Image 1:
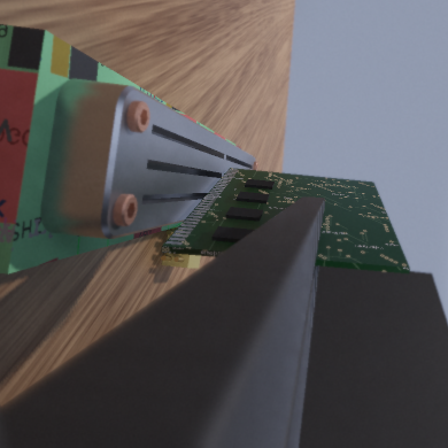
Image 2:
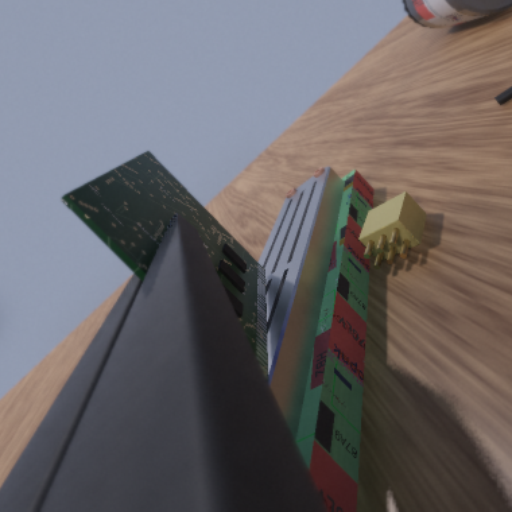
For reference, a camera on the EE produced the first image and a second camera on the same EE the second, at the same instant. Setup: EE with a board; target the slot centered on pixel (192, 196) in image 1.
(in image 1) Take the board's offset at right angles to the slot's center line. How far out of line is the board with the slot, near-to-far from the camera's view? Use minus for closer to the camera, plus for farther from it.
+6.8 mm
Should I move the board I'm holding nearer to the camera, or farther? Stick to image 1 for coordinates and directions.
I should move it nearer.
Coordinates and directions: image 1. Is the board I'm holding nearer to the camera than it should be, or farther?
It's farther than it should be.
